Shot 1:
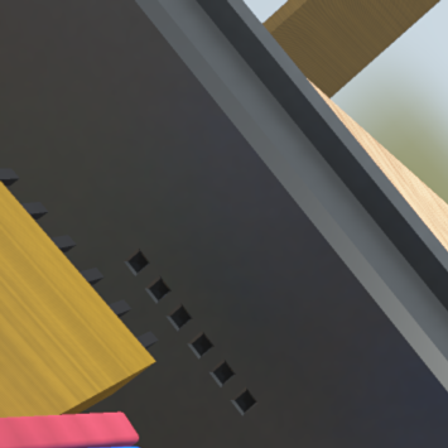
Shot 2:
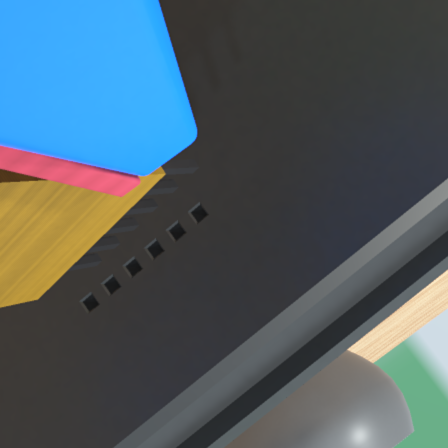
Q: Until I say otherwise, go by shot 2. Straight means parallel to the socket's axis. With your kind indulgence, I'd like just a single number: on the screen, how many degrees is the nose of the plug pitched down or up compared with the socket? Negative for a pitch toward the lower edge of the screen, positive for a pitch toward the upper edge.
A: +13°

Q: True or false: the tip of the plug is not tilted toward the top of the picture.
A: False

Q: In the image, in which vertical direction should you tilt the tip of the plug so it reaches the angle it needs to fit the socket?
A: Down

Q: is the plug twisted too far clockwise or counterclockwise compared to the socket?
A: clockwise

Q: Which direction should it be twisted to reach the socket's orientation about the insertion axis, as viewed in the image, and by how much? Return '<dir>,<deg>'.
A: counterclockwise,4

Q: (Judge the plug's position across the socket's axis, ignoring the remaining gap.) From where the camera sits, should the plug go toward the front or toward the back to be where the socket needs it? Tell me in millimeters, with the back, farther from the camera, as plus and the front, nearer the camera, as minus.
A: +5.1 mm

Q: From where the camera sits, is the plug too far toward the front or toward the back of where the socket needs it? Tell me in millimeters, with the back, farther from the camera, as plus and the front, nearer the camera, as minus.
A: -5.1 mm

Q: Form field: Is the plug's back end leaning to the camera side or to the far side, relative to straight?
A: The back end leans 12° to the far side.

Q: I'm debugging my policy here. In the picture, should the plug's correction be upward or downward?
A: Downward

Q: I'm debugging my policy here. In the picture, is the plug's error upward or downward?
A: Upward
